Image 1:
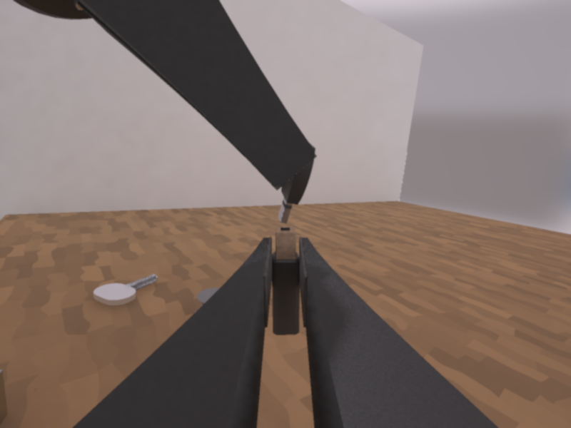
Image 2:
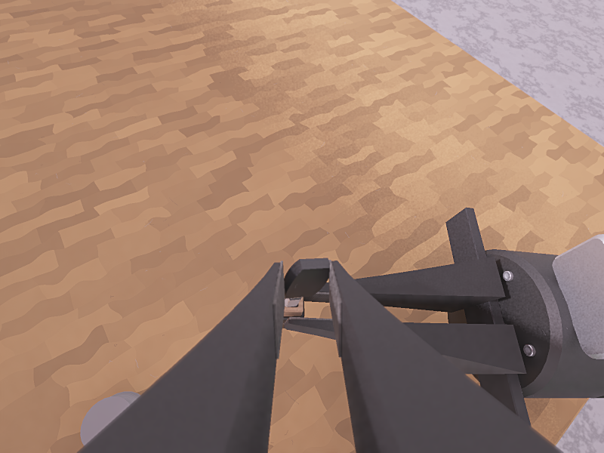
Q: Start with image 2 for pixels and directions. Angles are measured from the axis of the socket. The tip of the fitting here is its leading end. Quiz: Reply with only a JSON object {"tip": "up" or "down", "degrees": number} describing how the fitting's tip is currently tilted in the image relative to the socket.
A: {"tip": "down", "degrees": 15.5}
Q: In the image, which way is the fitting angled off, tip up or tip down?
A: Tip down
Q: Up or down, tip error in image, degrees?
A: Down 15.5°
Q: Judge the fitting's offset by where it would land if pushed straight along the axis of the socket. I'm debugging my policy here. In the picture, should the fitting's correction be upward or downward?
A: Upward
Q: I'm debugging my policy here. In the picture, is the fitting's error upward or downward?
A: Downward
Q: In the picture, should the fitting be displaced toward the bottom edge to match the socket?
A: No
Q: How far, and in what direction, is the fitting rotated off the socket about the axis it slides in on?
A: 11.3 degrees counterclockwise
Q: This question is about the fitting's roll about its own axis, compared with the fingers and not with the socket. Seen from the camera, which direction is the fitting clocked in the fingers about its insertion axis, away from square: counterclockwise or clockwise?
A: counterclockwise
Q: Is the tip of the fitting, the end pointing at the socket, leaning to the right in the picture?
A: No
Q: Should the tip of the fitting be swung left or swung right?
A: It should be swung right.
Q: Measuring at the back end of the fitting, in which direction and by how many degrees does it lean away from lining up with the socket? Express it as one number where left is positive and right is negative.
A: -14.2°
